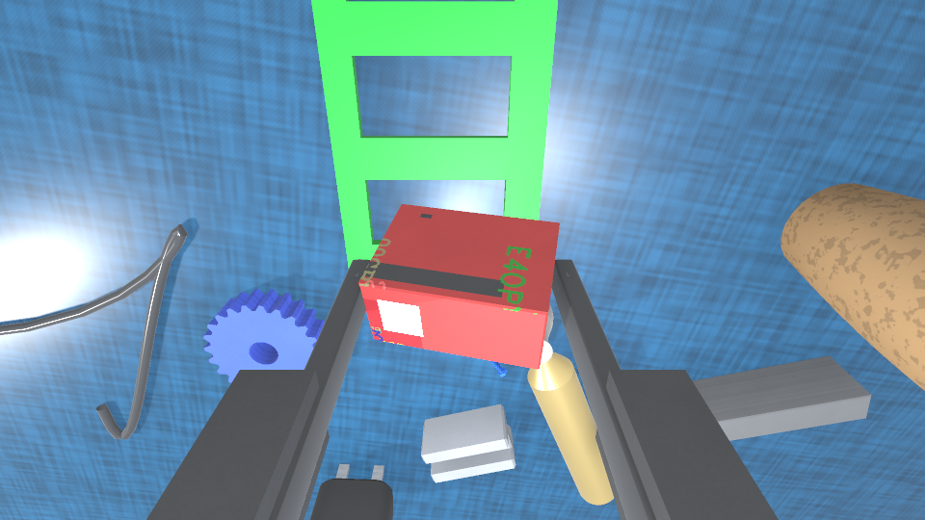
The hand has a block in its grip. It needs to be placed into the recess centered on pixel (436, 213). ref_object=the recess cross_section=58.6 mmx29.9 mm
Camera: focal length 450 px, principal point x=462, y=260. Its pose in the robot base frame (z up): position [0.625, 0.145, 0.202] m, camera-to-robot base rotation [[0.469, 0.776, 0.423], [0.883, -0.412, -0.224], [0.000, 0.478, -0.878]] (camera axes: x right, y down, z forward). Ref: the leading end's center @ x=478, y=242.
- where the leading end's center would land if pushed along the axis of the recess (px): x=476, y=213
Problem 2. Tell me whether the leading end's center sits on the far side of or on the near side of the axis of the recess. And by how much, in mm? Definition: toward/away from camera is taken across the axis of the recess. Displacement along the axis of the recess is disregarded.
near side, 0.7 mm
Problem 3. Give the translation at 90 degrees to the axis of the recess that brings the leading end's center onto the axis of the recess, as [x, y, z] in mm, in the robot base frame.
[-8.0, -15.3, 0.0]
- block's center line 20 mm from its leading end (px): x=466, y=279
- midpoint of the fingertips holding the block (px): x=462, y=273
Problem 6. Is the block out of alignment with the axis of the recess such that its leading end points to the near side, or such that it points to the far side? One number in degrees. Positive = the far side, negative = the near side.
-16
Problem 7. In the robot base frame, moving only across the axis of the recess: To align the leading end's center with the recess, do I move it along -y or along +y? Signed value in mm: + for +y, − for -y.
-15.3
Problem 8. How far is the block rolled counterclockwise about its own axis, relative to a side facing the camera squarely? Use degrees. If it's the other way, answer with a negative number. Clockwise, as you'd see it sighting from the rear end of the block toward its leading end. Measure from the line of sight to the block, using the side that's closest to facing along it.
+13
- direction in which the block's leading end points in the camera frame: [0.23, -0.67, 0.70]
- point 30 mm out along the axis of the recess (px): x=432, y=244
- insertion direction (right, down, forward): [0.00, -0.48, 0.88]
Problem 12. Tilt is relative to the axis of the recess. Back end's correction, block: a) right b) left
a
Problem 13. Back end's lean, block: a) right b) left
b
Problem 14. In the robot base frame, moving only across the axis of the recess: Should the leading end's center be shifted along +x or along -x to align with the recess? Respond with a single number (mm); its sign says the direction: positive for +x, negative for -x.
-8.0
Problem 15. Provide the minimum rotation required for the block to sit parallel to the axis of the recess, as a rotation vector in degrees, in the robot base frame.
[-19, -7, 0]
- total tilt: 20 deg
